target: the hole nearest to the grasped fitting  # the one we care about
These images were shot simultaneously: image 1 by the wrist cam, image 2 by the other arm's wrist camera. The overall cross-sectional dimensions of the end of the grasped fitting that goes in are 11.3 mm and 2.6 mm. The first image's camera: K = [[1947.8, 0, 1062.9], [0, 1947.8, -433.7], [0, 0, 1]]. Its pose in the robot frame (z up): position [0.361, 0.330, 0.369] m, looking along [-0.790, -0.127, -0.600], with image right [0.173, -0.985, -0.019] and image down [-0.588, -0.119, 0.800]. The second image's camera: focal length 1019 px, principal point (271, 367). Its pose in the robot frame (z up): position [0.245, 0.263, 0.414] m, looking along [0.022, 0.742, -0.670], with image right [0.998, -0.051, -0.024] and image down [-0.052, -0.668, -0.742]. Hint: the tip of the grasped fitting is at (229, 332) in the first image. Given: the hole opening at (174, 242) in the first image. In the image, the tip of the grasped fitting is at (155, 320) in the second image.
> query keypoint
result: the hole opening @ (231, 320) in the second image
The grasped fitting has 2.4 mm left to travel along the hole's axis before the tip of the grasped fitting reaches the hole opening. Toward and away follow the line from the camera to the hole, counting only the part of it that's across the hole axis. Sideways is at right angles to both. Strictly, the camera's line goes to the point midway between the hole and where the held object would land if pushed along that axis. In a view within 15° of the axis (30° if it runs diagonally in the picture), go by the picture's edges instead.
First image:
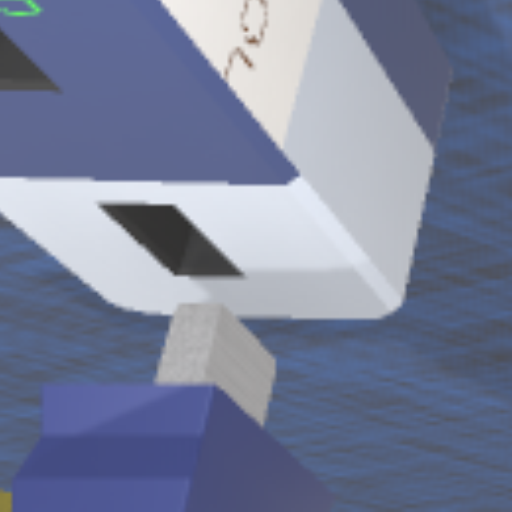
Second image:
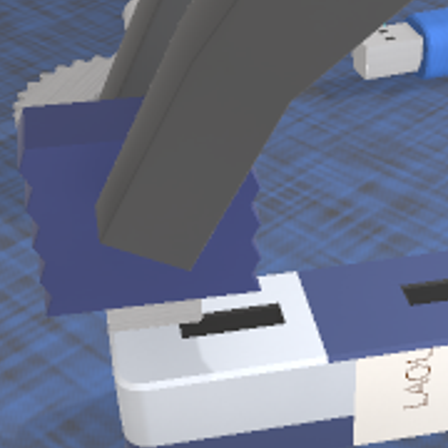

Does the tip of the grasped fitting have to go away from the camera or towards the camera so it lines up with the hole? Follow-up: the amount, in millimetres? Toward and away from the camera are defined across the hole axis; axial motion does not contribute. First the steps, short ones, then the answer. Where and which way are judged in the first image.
The first image: tip at (229, 332), hole at (174, 242)
The second image: tip at (155, 320), hole at (231, 320)
Let g be the gap along the axis, d the offset away from the first image's camera, and s the offset to the right in the first image
s ≈ 4.3 mm
In the first image it looks 4.5 mm out along the axis: 0.96 g + 0.27 d = 4.5
In the second image it looks -9.2 mm across the axis (right is positive): -0.97 d - 0.26 s = -9.2
Solving: g = 2.3 mm, d = 8.3 mm
So: 8.3 mm towards

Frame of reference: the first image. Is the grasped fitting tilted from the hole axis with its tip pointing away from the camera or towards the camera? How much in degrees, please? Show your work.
If it were straight, the grasped fitting would be seen about 76° from end-on
It's seen about 74° from end-on
Its tail end leans 76 - 74 = 2° towards the camera, so its tip points away from the camera
So: 2° away

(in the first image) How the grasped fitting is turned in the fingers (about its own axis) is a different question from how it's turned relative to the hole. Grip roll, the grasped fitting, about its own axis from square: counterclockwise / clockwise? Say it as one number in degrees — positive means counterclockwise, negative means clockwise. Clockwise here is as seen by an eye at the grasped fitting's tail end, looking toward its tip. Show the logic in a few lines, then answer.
Across its tip, its midline runs from (208, 332) to (250, 332)
Square in the fingers, that would run from (208, 332) to (250, 332)
So it's rolled about 0°
So: 0
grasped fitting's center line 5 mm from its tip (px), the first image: (207, 420)
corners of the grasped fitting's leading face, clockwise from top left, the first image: (179, 303), (222, 303), (275, 359), (235, 359)
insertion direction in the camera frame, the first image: [0.02, -0.80, 0.60]
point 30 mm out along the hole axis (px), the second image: (216, 99)
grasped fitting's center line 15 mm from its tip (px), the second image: (145, 218)
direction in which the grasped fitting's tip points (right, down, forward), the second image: [-0.01, 0.73, 0.69]
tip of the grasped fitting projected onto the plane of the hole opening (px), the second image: (157, 335)
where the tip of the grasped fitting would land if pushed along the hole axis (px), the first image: (240, 292)
